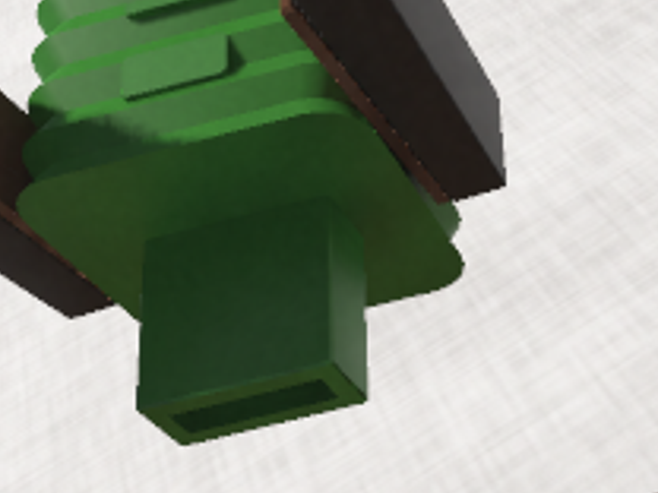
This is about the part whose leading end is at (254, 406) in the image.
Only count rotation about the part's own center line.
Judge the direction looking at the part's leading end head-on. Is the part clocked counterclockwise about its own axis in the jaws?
no
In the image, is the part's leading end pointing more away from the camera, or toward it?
toward
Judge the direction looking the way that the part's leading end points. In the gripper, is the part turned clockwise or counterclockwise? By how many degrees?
counterclockwise, 4 degrees
